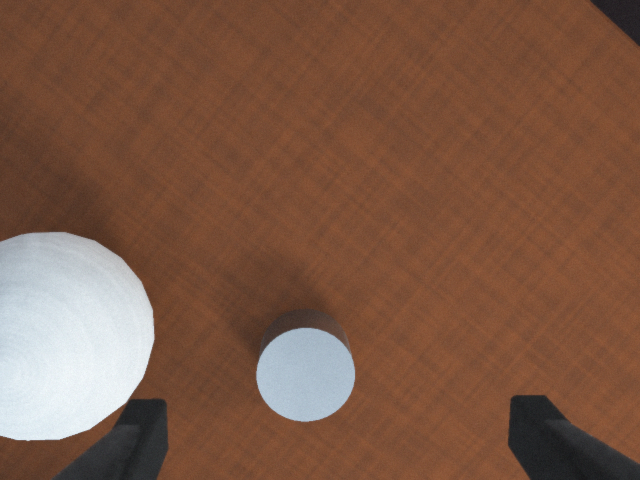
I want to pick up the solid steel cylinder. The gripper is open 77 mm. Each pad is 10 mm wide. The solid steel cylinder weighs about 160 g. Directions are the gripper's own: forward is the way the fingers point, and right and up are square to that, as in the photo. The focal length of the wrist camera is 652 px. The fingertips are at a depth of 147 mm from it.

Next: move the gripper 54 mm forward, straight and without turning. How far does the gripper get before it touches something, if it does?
All the way

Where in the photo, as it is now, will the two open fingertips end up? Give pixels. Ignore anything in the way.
(202, 344) and (452, 343)

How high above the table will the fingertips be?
42 mm
